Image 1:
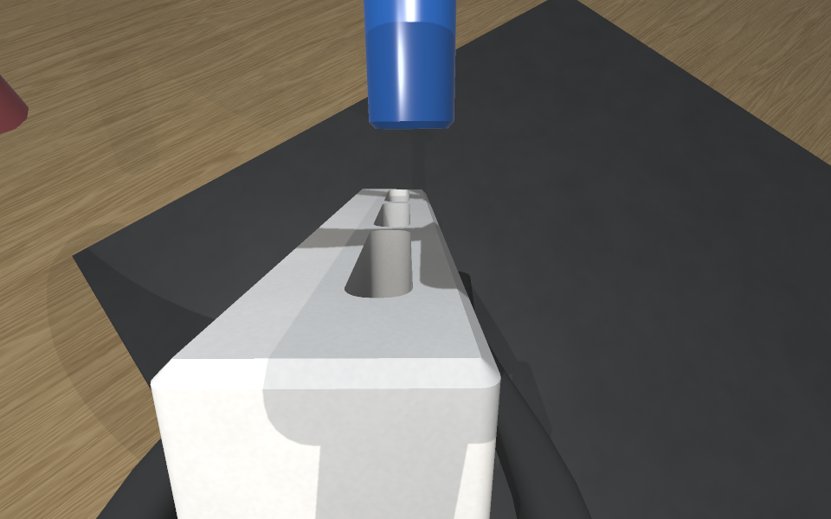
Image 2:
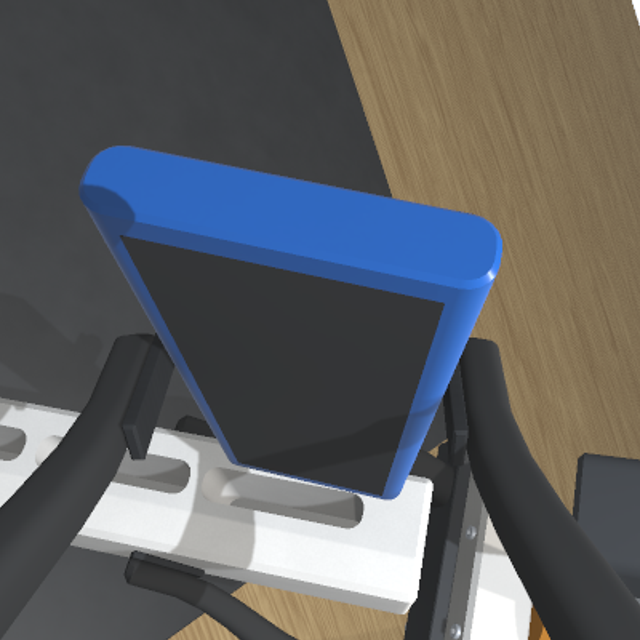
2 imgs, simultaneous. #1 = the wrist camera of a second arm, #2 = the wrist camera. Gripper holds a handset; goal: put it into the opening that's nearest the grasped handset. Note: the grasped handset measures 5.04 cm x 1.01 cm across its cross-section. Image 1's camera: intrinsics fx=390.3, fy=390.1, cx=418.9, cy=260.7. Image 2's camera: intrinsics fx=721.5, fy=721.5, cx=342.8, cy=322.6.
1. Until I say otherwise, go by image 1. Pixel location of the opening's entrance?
(385, 253)

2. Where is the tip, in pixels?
(414, 128)

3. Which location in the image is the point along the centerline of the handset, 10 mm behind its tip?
(413, 63)

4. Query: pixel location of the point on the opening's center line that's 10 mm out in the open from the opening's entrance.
(385, 207)

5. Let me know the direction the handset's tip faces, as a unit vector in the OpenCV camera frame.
[0.01, 0.95, 0.32]

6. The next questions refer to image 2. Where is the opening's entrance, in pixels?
(281, 497)

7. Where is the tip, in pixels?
(314, 465)

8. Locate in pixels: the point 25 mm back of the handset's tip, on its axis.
(311, 442)

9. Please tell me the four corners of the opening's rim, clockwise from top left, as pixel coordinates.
(207, 464), (366, 495), (359, 531), (197, 499)

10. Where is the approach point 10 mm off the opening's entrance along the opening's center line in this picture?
(278, 490)

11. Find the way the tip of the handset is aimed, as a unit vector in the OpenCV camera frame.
[-0.01, 0.41, 0.91]

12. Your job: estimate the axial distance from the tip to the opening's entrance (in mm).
24.9 mm

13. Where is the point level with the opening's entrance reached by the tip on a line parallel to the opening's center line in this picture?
(319, 486)

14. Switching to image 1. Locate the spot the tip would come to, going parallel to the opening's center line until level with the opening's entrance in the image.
(412, 268)

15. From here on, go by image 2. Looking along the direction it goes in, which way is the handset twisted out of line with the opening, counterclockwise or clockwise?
It's twisted 2° clockwise out of line.

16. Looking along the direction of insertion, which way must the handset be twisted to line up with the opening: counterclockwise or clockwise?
counterclockwise

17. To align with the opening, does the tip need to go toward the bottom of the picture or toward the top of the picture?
Down

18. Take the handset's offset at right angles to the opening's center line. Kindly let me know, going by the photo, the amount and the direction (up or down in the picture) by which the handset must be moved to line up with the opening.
Down, 3.4 mm

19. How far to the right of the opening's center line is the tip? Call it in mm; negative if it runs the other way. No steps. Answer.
11.6

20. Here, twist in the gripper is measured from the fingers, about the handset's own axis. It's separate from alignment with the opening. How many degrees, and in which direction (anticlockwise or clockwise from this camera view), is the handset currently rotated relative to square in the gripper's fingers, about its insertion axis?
11°, clockwise

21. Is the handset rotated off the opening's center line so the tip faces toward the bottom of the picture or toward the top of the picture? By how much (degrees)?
Up, 2°

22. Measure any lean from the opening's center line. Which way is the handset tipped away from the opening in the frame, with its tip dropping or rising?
rising

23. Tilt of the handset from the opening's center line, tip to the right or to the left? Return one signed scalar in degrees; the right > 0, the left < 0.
-2

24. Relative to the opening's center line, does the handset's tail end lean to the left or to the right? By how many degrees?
Right, 2°

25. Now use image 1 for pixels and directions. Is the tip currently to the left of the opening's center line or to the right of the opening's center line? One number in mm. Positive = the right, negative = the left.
5.4

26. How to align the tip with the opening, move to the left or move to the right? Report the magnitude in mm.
Left, 5.4 mm

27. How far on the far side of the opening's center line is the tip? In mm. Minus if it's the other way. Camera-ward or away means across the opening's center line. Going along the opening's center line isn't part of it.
-10.9
